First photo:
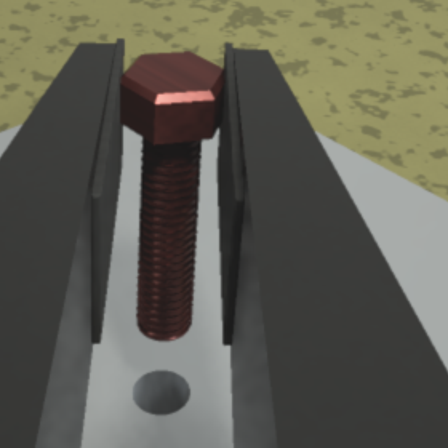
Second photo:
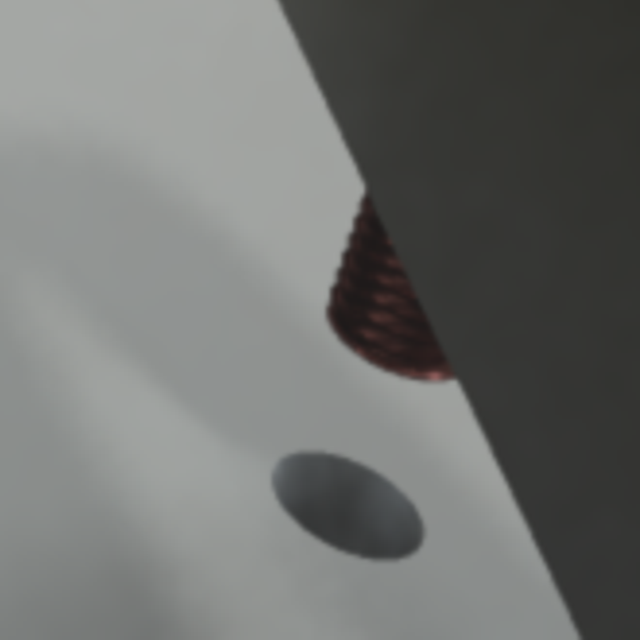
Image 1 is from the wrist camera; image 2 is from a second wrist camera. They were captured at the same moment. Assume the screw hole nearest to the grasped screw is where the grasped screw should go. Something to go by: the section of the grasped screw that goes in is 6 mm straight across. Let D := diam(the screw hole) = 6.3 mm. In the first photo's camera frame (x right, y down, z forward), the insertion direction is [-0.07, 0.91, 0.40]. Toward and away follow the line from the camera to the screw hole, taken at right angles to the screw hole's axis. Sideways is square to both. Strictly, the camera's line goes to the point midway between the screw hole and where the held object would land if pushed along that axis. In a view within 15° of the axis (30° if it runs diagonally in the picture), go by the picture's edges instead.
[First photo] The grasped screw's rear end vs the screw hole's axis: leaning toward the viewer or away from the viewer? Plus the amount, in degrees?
0 deg

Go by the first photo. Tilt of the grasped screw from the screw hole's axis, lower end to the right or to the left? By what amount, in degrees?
0 deg

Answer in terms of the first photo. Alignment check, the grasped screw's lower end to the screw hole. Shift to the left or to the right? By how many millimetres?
0 mm

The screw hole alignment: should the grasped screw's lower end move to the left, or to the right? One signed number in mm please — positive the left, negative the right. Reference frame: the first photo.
0

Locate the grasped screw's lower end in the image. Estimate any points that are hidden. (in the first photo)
[164, 323]

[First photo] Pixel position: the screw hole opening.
[161, 392]

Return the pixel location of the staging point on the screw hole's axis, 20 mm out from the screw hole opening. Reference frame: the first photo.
[167, 242]

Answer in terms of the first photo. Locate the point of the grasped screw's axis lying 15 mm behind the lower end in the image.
[169, 204]

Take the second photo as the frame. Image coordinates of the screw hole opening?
[347, 504]

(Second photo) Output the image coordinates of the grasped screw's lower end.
[396, 337]

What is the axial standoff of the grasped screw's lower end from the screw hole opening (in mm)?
9

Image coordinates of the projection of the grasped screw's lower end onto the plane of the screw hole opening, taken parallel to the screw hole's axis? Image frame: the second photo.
[339, 493]

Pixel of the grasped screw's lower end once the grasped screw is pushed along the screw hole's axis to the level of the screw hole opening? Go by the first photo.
[161, 387]

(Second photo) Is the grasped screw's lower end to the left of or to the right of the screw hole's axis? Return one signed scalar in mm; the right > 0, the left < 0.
0
